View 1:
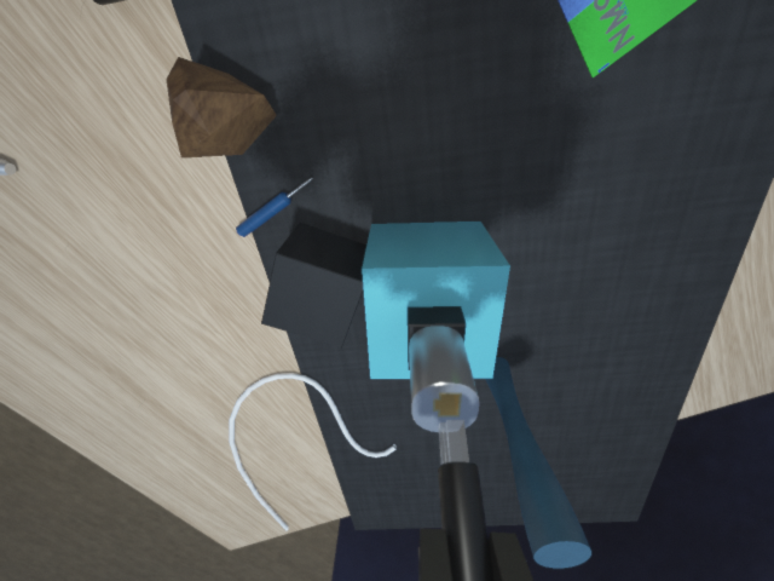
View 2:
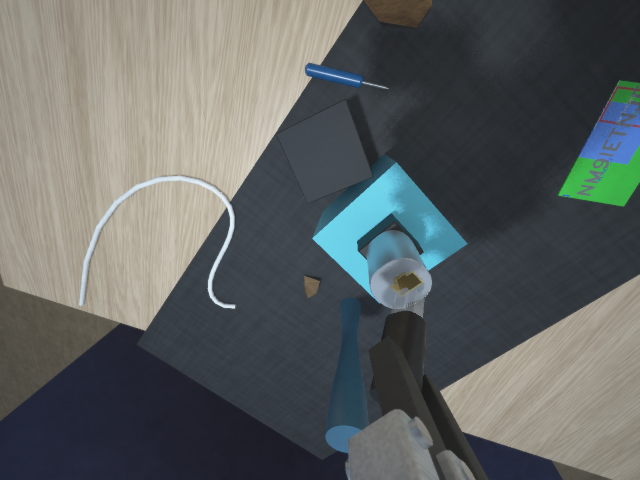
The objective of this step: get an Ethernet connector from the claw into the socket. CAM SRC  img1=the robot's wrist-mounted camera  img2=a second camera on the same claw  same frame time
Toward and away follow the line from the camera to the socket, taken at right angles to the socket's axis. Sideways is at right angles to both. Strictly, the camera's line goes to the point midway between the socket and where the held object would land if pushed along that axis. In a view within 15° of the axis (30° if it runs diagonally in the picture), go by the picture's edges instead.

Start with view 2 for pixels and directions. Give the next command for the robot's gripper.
Swing the Ethernet connector's back end 19.0 degrees right and 7.9 degrees toward the camera, pivoting on its leading end. Turn it 3.0 degrees counterclockwise, as seen from its back end. Shift the Ethernet connector 0.7 mm right. Then push it straight in.
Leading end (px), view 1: (453, 424)
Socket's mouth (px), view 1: (449, 405)
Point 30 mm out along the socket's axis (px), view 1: (461, 475)
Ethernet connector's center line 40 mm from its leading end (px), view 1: (466, 554)
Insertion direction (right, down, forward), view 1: [0.04, -0.49, 0.87]
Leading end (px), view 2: (409, 296)
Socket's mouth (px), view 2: (406, 284)
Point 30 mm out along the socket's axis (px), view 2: (421, 325)
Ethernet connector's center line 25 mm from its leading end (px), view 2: (402, 342)
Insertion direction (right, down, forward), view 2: [0.12, -0.39, 0.91]
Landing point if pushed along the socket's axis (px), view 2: (405, 285)
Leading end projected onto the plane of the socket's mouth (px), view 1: (449, 406)
